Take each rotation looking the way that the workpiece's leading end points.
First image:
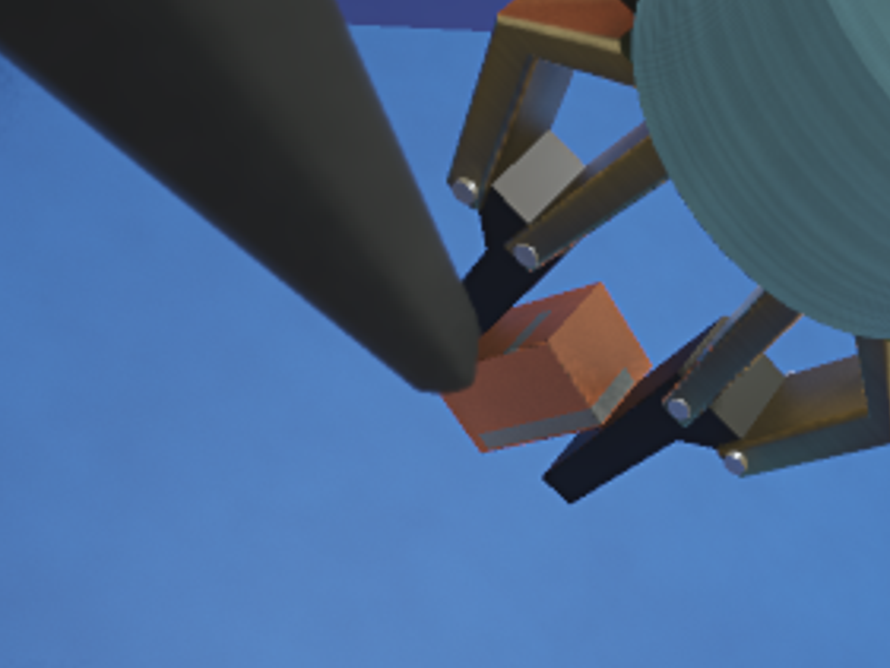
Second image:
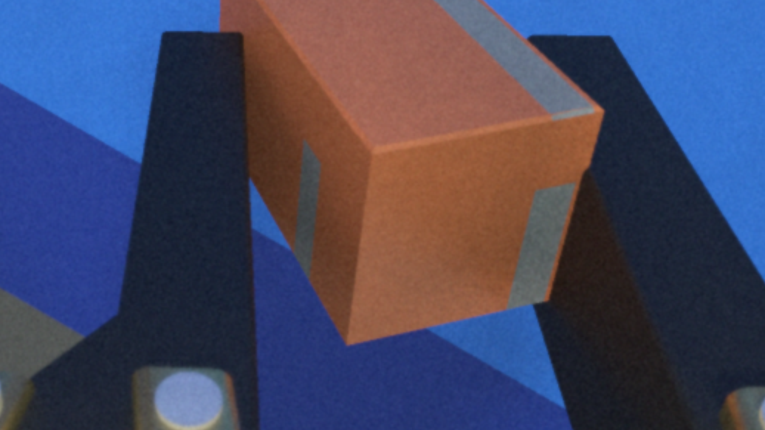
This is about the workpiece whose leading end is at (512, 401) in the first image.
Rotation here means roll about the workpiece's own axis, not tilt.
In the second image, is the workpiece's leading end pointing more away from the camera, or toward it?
Away
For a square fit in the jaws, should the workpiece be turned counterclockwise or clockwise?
Clockwise
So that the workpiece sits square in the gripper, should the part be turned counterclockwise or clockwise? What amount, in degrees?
Clockwise, 18.5 degrees
